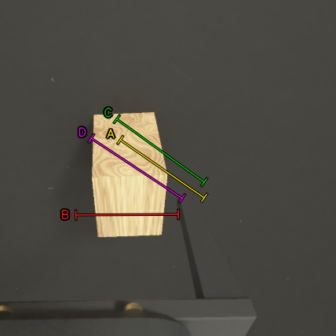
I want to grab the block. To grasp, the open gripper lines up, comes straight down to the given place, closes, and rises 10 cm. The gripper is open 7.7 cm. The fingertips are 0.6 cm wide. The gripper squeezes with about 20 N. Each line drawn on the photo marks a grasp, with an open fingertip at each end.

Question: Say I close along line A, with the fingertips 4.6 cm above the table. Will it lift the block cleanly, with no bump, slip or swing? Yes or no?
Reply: No
